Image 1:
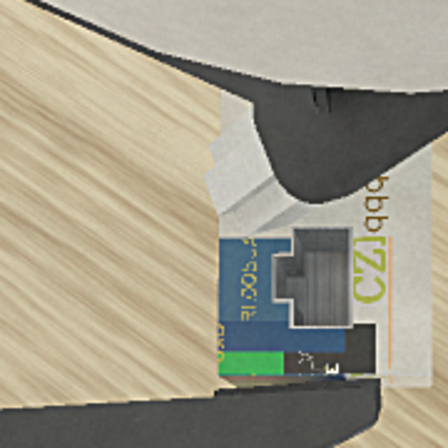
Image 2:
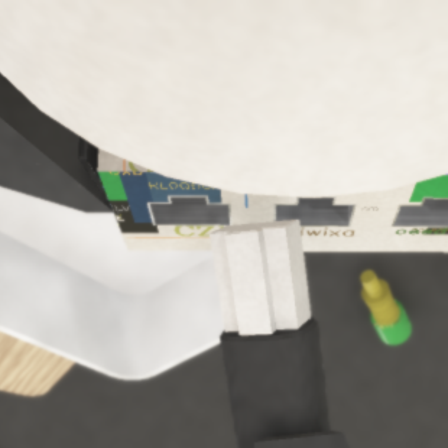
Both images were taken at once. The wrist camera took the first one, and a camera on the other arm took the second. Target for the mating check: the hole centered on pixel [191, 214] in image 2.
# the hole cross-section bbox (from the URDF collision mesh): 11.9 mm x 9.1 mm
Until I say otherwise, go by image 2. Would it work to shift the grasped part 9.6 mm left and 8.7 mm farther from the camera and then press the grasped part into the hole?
No. Tilt the grasped part's rear end 9° left and 33° closer to the camera, pivoting on its tip. Turn it 23° clockwise, as seen from its rear end. Then make that move, and guide it straight in.

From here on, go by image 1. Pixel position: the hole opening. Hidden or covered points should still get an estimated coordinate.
(321, 277)

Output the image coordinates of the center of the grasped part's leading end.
(248, 186)

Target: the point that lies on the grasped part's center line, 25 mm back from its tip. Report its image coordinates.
(353, 105)

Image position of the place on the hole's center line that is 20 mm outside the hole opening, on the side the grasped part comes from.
(307, 245)

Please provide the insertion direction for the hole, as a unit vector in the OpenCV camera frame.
[0.03, 0.08, 1.00]

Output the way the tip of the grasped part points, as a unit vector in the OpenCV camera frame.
[-0.52, 0.20, 0.83]

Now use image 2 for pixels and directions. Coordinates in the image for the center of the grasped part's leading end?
(254, 225)

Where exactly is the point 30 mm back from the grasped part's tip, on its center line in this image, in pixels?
(281, 417)

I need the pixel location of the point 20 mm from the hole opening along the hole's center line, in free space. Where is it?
(188, 336)

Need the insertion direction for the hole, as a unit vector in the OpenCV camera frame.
[-0.02, -0.97, 0.25]

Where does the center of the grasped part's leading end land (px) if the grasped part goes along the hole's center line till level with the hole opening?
(254, 188)

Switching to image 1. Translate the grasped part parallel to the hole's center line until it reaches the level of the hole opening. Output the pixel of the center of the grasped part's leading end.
(255, 197)
